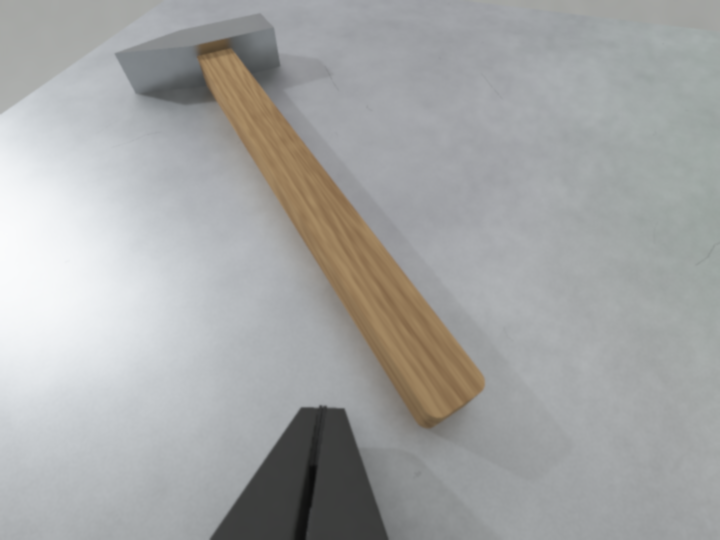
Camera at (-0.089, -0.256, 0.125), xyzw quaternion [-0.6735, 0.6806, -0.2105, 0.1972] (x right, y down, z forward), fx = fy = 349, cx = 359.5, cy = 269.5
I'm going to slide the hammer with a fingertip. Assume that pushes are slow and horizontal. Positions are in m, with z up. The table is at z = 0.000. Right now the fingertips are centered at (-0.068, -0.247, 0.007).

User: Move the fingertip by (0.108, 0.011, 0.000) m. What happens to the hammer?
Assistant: It slides, and turns counterclockwise by about 10° (seen from above).

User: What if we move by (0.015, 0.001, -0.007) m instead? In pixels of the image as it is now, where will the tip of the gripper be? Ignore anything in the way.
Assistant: (323, 380)
